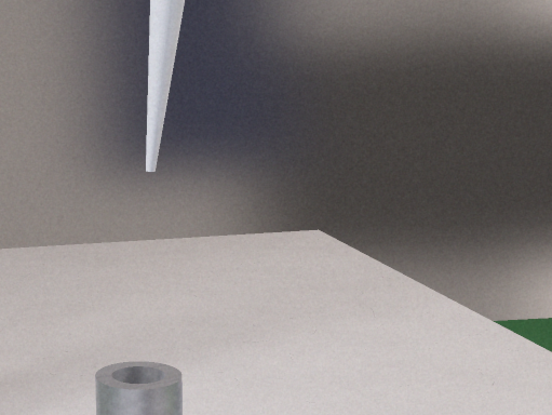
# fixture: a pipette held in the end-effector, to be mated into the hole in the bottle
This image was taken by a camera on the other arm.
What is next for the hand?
Swing the pipette's tail end 6.6° left and 2.4° toward the camera, pivoting on its tip. Shift the pipette 2.4 mm left and 3.6 mm away from the camera. Then slide it straight in.
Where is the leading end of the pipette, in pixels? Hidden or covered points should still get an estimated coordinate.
x=150, y=171
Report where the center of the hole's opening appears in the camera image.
x=138, y=374
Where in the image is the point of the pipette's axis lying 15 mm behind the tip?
x=160, y=70
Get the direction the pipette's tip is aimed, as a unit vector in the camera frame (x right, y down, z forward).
[-0.09, 0.99, 0.13]
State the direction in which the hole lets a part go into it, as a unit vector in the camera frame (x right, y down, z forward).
[0.03, 0.99, 0.16]
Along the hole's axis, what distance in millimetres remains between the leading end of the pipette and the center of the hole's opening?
32.8 mm
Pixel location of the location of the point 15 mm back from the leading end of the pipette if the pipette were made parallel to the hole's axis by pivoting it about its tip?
x=148, y=70
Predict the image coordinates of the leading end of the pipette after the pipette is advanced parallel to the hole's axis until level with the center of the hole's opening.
x=153, y=382
